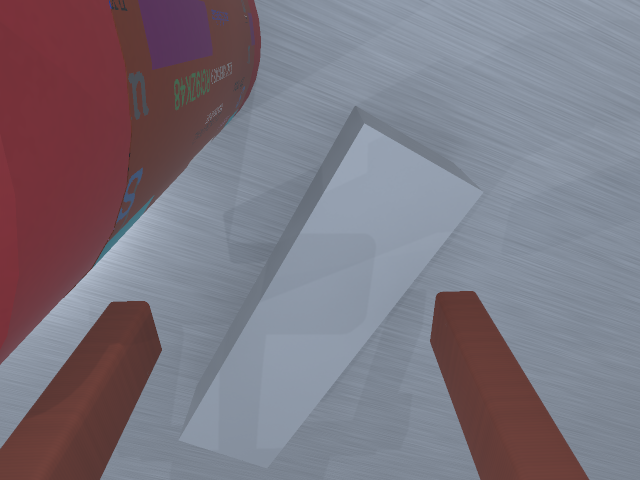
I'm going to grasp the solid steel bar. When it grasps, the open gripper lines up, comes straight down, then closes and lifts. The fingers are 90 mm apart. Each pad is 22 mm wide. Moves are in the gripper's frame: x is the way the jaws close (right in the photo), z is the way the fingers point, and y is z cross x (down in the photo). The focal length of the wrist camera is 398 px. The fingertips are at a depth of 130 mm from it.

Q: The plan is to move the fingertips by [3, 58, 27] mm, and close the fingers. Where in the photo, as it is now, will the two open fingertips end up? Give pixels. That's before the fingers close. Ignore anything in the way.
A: [212, 387] and [411, 381]

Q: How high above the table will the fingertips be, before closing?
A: 8 mm

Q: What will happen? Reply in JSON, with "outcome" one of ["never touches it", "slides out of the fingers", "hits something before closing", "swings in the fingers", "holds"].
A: {"outcome": "hits something before closing"}

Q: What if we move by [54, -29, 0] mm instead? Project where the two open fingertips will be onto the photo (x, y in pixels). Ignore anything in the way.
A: [317, 242] and [627, 233]

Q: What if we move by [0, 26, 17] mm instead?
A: [185, 350] and [413, 343]

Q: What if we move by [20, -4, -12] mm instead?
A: [206, 340] and [511, 331]
